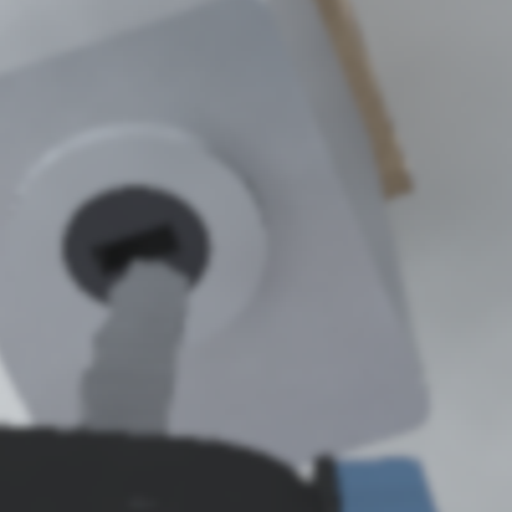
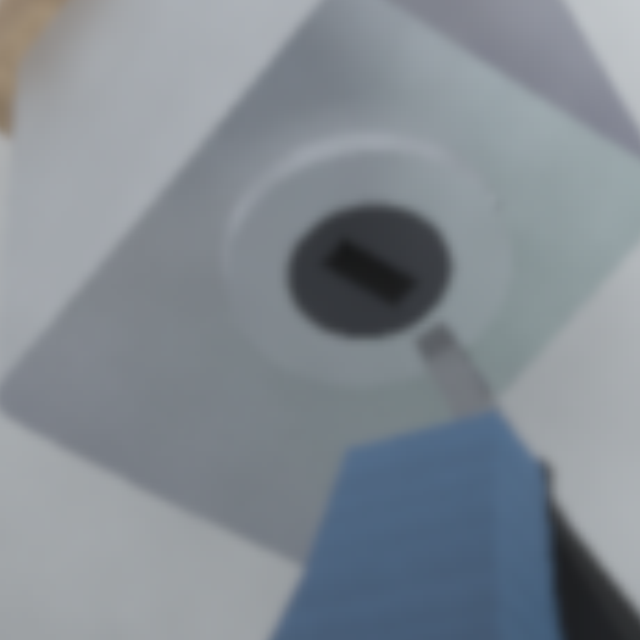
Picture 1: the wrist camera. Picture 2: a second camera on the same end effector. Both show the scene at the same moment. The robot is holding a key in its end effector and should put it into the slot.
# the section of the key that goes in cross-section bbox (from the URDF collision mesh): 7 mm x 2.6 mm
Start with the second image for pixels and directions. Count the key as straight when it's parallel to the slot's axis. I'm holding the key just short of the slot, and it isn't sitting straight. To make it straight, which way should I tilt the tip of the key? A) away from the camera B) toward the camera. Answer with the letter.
B
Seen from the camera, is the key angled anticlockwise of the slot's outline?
No
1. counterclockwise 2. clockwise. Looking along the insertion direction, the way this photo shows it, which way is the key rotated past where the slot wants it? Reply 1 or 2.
2
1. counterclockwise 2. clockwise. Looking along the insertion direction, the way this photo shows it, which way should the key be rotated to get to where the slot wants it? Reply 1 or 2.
1
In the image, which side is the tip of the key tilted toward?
Left
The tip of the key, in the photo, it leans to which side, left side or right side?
left
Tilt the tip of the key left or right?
Right
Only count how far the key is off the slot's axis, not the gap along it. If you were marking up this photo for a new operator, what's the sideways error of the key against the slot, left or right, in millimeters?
Right, 3 mm
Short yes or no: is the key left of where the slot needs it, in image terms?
No
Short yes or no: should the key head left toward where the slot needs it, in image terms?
Yes
